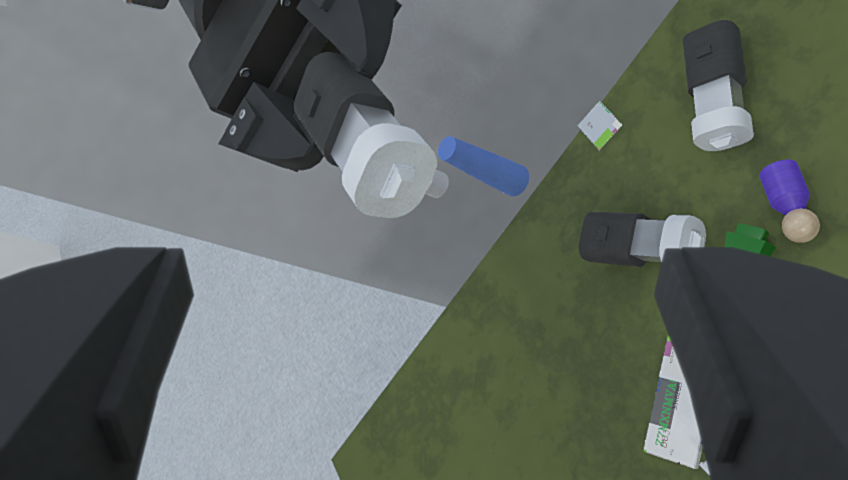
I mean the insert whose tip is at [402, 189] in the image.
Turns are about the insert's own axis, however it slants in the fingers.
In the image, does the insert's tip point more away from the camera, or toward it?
toward
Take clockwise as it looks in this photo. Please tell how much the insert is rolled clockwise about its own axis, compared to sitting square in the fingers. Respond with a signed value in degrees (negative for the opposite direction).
-11.8
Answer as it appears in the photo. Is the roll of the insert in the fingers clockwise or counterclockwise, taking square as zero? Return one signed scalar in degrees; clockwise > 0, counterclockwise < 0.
-11.8
